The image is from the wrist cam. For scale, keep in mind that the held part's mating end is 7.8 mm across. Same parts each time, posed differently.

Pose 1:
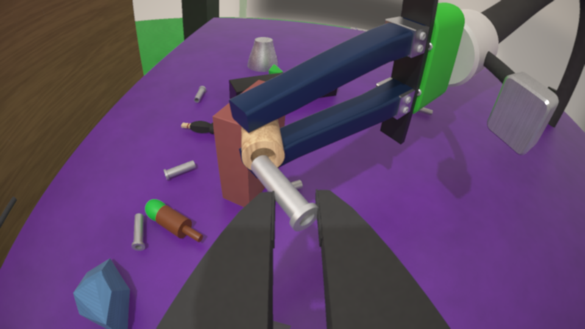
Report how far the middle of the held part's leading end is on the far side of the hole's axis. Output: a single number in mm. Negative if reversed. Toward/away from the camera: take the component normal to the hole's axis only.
-0.1

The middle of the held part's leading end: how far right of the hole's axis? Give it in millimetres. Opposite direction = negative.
-1.4

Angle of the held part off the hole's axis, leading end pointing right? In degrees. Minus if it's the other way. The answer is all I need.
-26

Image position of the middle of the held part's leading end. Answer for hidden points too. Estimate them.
(260, 163)

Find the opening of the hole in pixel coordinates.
(263, 157)

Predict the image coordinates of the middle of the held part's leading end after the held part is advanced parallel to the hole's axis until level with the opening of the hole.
(259, 157)

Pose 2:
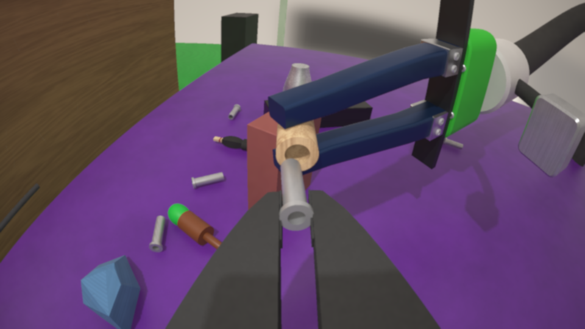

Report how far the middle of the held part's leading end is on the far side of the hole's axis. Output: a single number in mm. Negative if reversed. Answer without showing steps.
5.3

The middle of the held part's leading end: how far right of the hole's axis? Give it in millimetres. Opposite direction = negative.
-2.7

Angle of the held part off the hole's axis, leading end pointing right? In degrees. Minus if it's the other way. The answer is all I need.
-3

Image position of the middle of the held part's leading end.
(290, 167)

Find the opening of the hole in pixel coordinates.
(297, 154)

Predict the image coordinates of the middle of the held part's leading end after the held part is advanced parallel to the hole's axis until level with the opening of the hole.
(290, 166)

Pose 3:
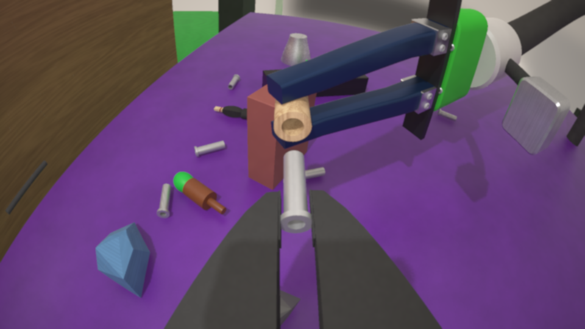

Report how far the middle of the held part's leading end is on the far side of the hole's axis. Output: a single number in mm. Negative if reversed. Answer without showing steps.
0.0

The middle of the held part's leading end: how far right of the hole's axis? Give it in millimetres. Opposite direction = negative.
0.0

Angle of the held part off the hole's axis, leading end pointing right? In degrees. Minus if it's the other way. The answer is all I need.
0

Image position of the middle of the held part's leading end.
(293, 158)

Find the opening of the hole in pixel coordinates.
(292, 127)

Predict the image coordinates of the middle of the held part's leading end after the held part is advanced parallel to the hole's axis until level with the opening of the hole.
(292, 127)

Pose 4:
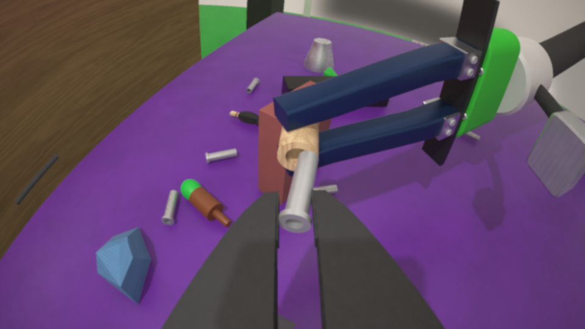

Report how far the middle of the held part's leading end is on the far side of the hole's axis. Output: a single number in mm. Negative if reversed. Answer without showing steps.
-3.1

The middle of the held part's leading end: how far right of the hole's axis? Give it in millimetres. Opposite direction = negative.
4.2

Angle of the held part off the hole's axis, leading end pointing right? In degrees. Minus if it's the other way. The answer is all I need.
6

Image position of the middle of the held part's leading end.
(308, 158)

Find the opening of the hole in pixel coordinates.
(297, 157)

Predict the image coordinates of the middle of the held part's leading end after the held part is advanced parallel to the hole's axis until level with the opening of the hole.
(308, 152)
